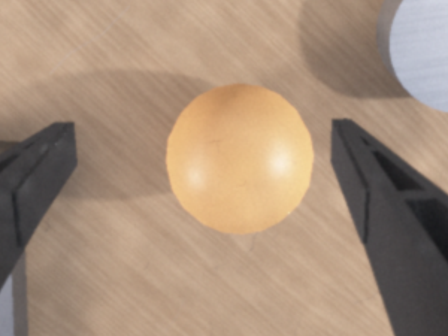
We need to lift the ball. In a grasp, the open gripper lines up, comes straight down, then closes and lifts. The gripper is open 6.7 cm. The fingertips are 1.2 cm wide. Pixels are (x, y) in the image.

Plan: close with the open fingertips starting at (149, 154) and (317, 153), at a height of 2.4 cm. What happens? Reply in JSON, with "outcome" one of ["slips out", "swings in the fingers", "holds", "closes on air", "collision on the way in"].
{"outcome": "holds"}
